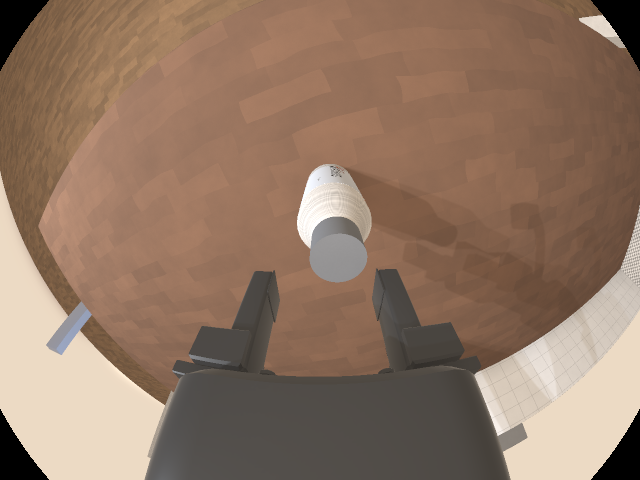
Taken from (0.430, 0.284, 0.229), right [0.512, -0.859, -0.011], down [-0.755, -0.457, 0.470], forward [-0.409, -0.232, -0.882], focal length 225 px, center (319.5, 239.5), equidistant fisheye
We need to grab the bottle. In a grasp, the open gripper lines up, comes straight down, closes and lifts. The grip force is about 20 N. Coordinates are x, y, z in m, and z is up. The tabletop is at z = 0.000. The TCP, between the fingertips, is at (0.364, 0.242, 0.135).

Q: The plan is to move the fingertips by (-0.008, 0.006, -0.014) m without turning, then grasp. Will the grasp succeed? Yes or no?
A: No
